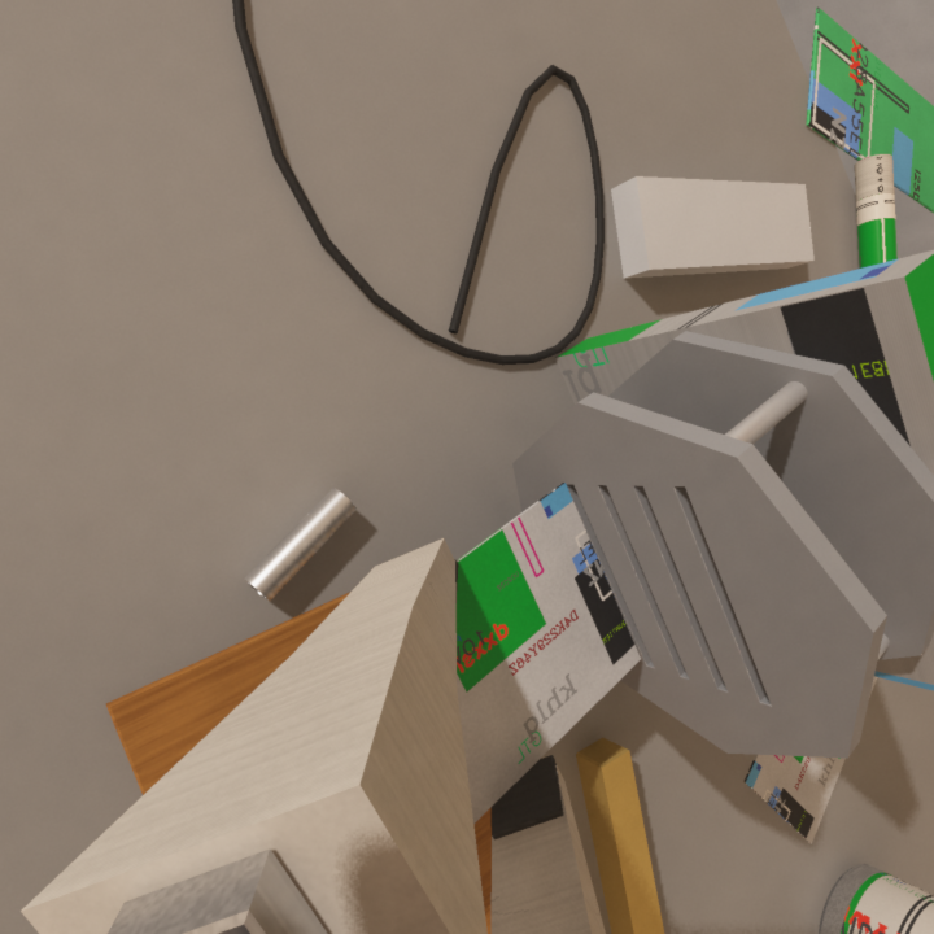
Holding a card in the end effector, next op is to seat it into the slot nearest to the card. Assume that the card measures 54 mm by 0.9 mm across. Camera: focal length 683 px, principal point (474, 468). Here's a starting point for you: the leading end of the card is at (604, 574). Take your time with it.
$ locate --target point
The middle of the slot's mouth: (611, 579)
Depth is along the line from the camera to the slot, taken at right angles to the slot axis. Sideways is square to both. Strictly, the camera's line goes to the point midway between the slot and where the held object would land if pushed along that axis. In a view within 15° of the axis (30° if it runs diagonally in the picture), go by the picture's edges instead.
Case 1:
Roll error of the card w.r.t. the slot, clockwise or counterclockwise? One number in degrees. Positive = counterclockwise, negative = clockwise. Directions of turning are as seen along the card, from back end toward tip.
-1
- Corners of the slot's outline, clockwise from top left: (566, 485), (573, 485), (654, 668), (646, 665)
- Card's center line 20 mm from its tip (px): (550, 620)
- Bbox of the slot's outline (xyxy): [566, 485, 654, 668]
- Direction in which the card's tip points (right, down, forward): [0.74, -0.49, 0.46]
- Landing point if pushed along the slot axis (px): (606, 571)
